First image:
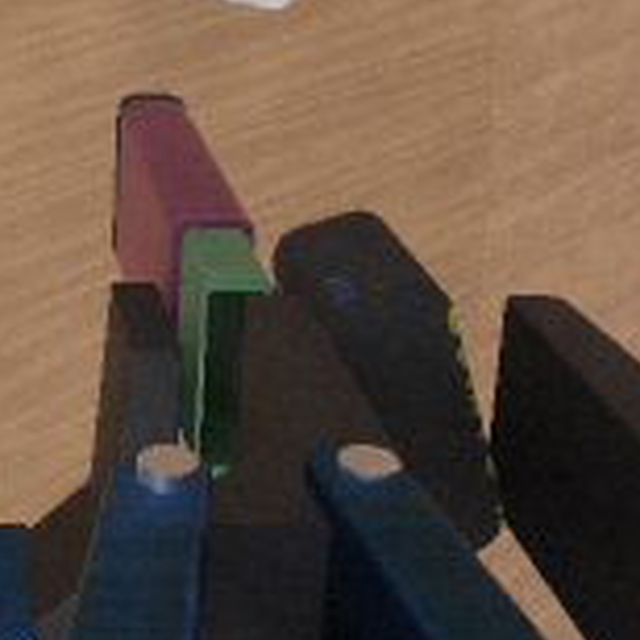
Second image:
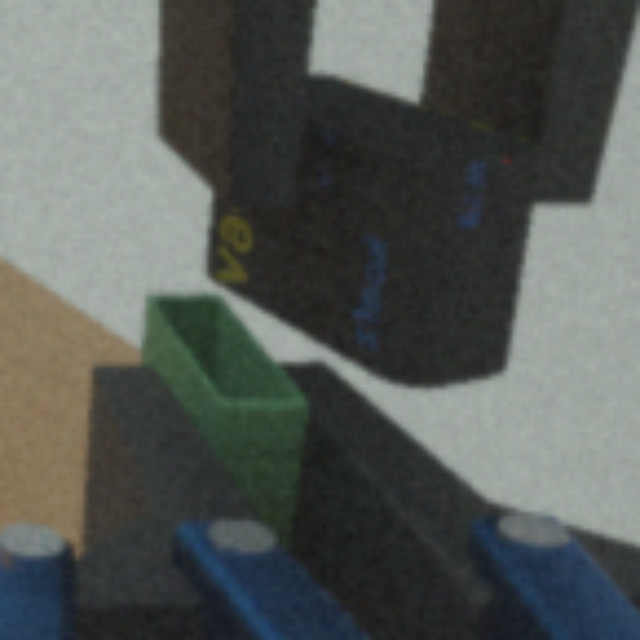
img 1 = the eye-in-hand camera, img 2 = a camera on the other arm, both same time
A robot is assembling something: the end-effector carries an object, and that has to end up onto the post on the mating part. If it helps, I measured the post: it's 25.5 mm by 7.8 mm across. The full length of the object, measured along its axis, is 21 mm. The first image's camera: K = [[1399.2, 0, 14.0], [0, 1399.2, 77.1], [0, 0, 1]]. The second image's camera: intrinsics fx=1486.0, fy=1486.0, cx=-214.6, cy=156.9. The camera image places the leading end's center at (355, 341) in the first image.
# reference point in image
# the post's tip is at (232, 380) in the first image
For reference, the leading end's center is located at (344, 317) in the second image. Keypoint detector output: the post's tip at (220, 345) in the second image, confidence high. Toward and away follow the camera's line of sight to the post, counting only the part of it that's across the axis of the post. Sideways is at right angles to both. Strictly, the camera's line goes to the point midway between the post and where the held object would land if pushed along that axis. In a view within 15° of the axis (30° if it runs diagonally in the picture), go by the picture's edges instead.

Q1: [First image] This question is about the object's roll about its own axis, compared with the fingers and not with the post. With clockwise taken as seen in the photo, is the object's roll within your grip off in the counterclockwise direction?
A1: Yes

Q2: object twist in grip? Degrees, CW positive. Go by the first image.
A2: -18.7°

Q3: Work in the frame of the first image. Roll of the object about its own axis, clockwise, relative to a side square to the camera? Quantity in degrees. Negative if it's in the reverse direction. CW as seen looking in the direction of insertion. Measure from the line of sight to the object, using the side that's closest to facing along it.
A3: 15.6

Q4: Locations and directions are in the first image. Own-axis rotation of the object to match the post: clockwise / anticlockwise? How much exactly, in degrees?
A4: Clockwise, 18.7°

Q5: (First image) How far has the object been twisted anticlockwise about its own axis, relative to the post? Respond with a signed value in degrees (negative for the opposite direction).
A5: 18.7

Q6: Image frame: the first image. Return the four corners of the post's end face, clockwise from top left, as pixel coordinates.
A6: (205, 277), (273, 277), (258, 479), (193, 479)

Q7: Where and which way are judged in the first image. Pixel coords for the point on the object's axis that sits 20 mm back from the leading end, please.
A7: (409, 426)

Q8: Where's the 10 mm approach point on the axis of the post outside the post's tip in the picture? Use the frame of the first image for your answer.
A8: (249, 422)

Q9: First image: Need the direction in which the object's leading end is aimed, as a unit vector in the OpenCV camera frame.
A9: [-0.04, -0.25, 0.97]

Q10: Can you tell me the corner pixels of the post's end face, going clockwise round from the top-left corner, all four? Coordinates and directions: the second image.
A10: (143, 293), (218, 292), (312, 407), (222, 408)

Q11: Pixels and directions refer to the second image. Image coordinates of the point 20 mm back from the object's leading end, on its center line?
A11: (369, 121)

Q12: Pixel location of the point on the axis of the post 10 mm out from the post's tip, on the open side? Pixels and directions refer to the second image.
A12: (230, 246)

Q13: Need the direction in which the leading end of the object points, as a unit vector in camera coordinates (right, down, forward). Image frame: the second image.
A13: [0.00, 0.95, 0.30]

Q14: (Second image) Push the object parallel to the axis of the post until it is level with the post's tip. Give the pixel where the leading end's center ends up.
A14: (343, 321)

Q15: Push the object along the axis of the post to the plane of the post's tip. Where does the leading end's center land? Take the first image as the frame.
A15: (354, 340)
